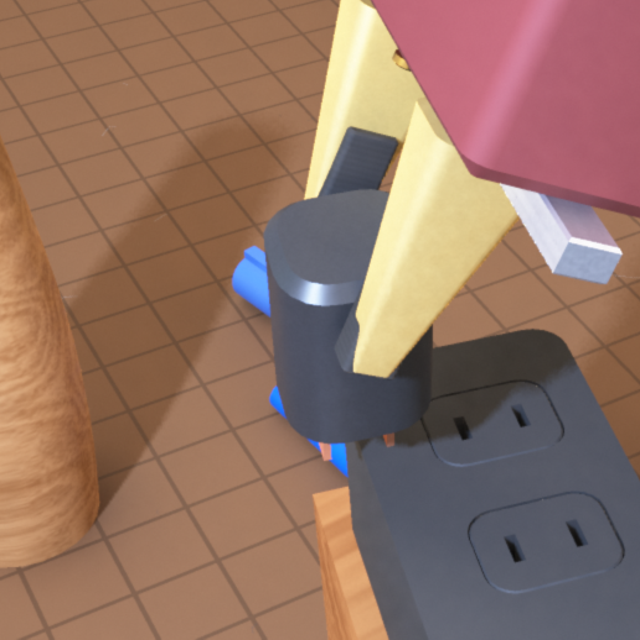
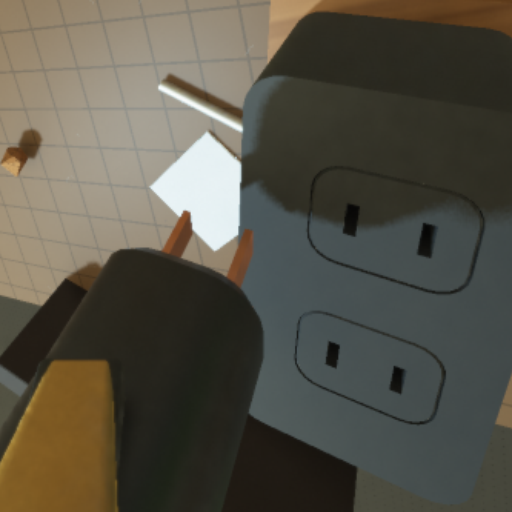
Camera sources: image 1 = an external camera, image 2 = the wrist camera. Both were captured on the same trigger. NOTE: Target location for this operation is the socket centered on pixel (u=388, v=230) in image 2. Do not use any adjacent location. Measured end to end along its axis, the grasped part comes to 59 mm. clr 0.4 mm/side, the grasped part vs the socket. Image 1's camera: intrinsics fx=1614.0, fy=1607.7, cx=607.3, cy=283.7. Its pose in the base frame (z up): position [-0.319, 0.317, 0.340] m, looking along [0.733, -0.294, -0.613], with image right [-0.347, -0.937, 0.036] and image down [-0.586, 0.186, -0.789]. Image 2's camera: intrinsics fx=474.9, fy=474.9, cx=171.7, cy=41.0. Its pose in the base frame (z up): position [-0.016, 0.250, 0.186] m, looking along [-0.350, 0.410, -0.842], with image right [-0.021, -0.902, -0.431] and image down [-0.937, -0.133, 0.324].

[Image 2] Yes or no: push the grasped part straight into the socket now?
No. Tilt the grasped part's back end 9° closer to the camera, pivoting on its leading end. Move the grasped part 28.7 mm right and 9.5 mm closer to the camera. Then guide it straight in.
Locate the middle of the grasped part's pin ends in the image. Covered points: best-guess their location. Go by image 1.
[355, 442]
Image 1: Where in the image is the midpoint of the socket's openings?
[491, 421]
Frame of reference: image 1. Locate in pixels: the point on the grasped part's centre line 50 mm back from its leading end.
[349, 270]
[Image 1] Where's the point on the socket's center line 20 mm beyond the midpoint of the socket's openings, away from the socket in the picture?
[491, 349]
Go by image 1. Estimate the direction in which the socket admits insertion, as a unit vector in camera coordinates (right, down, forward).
[-0.04, 0.79, 0.61]
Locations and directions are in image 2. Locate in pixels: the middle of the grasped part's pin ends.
[218, 229]
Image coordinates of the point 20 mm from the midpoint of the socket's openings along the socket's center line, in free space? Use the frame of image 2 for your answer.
[381, 320]
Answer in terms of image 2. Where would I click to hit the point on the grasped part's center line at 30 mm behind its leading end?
[149, 386]
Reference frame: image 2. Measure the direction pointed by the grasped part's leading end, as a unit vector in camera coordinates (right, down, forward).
[0.42, -0.47, 0.77]
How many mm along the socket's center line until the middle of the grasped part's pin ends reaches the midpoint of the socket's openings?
7.3 mm
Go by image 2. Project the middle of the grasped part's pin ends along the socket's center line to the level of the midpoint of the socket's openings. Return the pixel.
[230, 206]
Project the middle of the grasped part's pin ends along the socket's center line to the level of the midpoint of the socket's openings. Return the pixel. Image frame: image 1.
[357, 468]
